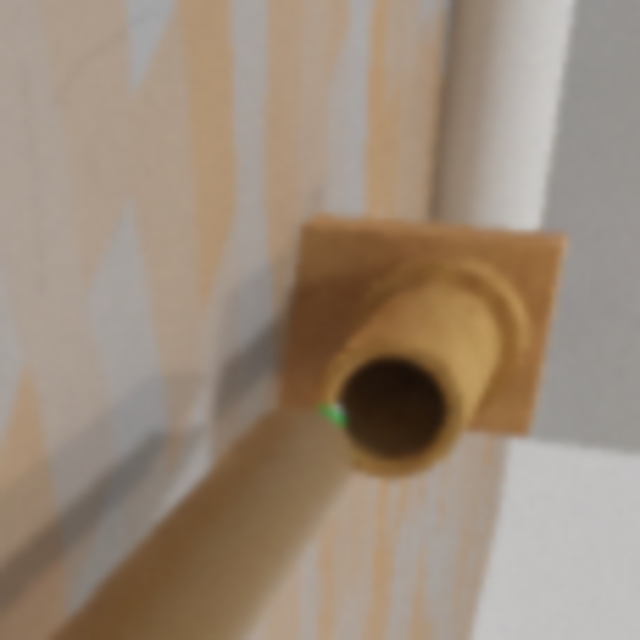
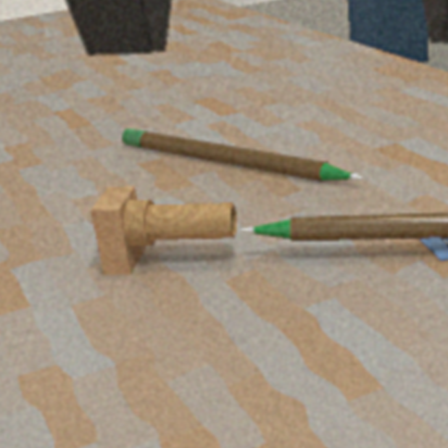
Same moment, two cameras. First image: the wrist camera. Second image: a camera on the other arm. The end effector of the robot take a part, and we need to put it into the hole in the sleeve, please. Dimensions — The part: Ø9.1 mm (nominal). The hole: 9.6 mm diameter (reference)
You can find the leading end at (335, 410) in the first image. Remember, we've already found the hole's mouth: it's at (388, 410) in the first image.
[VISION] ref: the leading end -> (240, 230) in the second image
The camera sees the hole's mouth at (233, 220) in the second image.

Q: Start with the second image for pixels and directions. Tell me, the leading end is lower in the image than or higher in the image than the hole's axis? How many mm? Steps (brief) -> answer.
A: Leading end at (240, 230), hole at (233, 220)
Gap along the axis ≈ 2.0 mm
Pushed straight in, it lands at (235, 230)
Its miss has a component of 10.4 px toward the bottom of the picture
Scale that way ≈ 2.76 px/mm
Offset = 10.4 / 2.76 = 3.8 mm
=> 3.8 mm lower
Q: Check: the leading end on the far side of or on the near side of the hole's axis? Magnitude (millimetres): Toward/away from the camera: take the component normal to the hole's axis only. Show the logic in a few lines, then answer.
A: The second image: leading end at (240, 230), hole at (233, 220)
The first image: leading end at (335, 410), hole at (388, 410)
Let g be the gap along the axis, d the offset away from the second image's camera, and s the offset downward in the second image
s ≈ 3.8 mm
In the second image it looks 2.4 mm out along the axis: 0.98 g + 0.2 d = 2.4
In the first image it looks 2.3 mm out along the axis: 0.25 g + 0.97 d - 0.04 s = 2.3
Solving: g = 2.0 mm, d = 2.0 mm
=> 2.0 mm to the far side
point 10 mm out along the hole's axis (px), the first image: (371, 436)
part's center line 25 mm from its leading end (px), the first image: (279, 481)
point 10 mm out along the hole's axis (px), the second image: (261, 219)
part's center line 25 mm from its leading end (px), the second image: (309, 228)
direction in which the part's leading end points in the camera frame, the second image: [-0.99, 0.03, 0.13]
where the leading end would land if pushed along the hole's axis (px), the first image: (338, 405)
